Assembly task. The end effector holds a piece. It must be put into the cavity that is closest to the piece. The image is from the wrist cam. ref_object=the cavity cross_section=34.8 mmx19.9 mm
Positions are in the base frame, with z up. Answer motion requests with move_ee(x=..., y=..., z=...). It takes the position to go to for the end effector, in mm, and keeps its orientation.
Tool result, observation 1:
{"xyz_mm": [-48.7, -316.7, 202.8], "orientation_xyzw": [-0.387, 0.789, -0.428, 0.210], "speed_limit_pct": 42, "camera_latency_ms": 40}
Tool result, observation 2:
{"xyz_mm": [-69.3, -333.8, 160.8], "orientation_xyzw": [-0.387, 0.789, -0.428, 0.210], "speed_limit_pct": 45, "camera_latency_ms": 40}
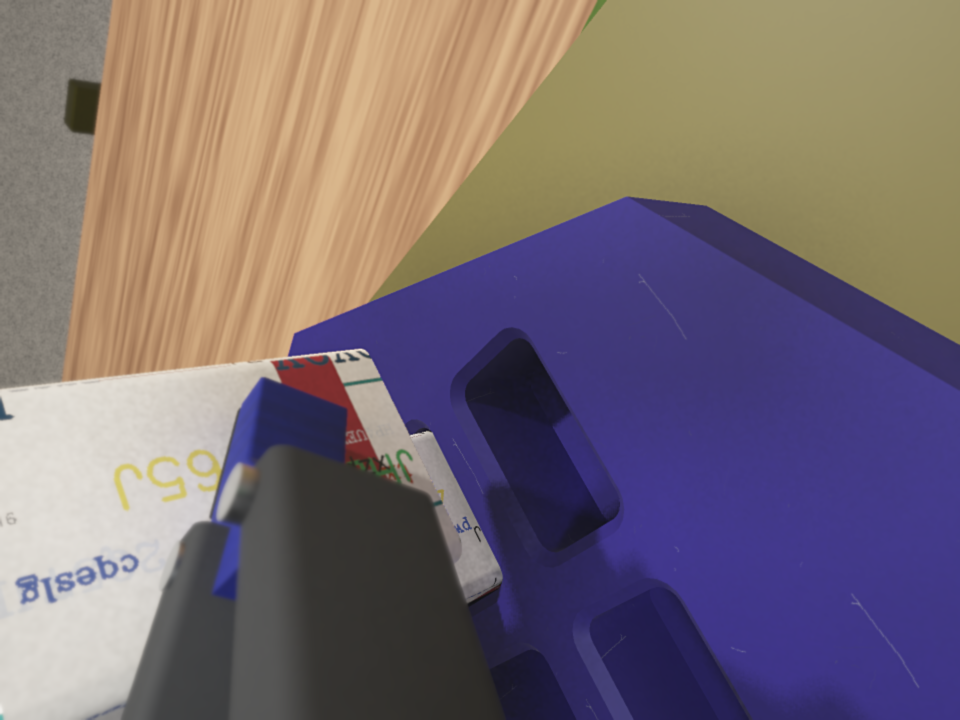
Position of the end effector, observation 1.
[-48.7, -316.7, 202.8]
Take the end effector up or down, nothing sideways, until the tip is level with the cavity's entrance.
move_ee(x=-69.3, y=-333.8, z=129.9)
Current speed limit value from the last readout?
45%
